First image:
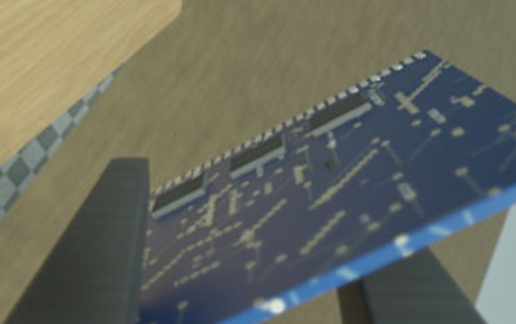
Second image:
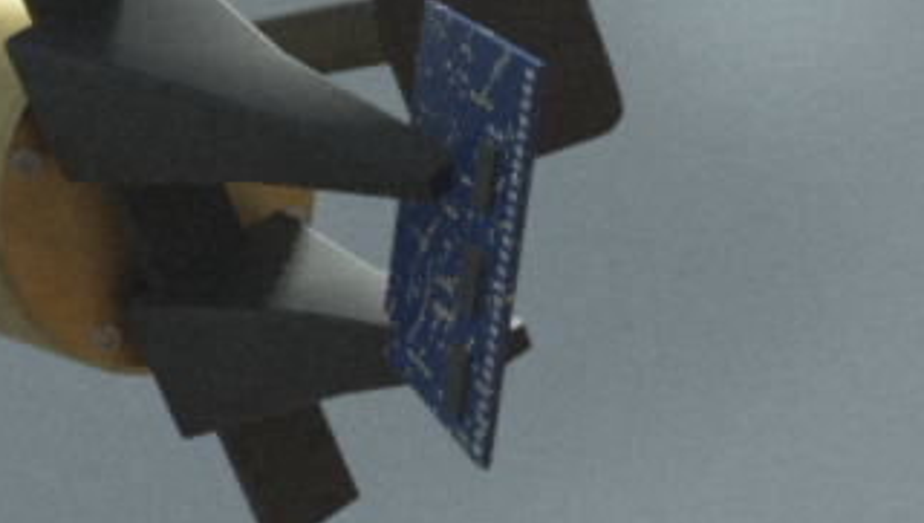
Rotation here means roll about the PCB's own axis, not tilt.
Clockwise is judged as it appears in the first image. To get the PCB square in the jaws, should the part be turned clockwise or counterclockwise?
clockwise
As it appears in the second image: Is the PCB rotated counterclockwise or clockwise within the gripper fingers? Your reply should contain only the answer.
clockwise
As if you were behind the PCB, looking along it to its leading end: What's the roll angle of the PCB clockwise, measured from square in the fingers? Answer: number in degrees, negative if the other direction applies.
-30
